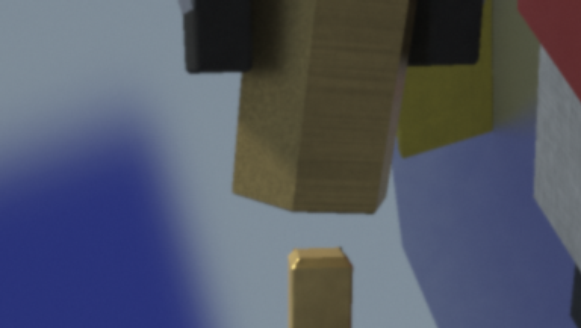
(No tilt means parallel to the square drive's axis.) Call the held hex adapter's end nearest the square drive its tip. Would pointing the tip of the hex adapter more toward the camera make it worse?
No

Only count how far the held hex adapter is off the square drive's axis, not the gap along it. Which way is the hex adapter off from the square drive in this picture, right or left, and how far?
Left, 1.4 mm

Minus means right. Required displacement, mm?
-1.4 mm

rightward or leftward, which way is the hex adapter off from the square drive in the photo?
leftward

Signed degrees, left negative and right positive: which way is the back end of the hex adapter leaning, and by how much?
+6.6°

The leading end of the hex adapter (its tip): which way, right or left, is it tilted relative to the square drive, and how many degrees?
Left, 6.6°

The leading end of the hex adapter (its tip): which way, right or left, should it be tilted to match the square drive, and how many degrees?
Right, 6.6°

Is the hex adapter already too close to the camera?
Yes

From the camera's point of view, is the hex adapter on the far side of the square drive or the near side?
The near side

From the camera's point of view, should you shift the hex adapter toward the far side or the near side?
The far side
